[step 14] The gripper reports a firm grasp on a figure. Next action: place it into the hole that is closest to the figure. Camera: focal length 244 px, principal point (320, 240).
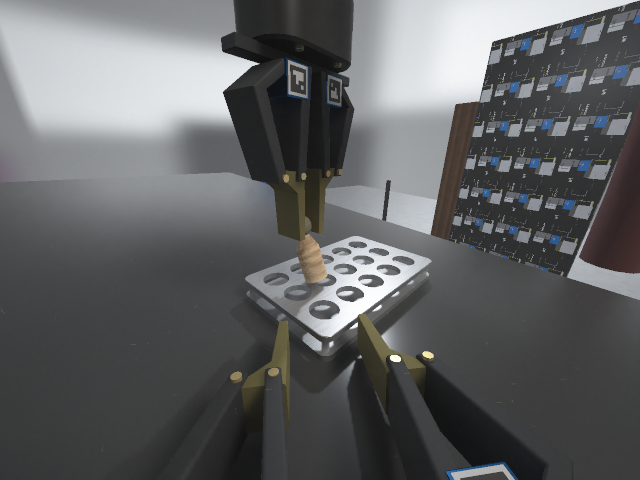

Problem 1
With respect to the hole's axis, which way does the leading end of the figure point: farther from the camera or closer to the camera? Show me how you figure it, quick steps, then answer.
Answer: Leading end at (316, 278)
30 mm back along its center line: (306, 243)
If it were straight, that would be at (316, 243)
The difference has a component of 1.4 px farther from the camera
At about 0.49 px/mm, that's 1.4 / 0.49 = 2.9 mm
Its top leans asin(2.9 / 30) = 6° that way, so its leading end points closer to the camera
Answer: Closer
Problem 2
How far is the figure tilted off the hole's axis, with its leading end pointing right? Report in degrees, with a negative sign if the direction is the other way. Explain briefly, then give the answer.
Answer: Leading end at (316, 278)
30 mm back along its center line: (306, 243)
If it were straight, that would be at (316, 243)
The difference has a component of 11.1 px left
At about 1.31 px/mm, that's 11.1 / 1.31 = 8.5 mm
Its top leans asin(8.5 / 30) = 16° that way, so its leading end points right
Answer: 16
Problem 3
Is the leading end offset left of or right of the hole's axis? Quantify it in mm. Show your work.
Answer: Leading end at (316, 278), hole at (323, 279)
Gap along the axis ≈ 4.4 mm
Pushed straight in, it lands at (316, 282)
Its miss has a component of 7.2 px left
Scale that way ≈ 1.22 px/mm
Offset = 7.2 / 1.22 = 5.9 mm
Answer: Left, 5.9 mm
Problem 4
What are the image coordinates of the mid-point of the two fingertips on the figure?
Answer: (301, 233)
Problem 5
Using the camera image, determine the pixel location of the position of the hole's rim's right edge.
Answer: (336, 279)
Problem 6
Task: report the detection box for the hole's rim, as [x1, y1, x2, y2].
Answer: [310, 273, 336, 286]
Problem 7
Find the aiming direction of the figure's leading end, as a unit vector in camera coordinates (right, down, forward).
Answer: [0.27, 0.93, 0.25]
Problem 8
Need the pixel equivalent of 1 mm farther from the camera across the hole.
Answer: 0.6
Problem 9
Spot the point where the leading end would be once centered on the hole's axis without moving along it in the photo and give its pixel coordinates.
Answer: (323, 275)
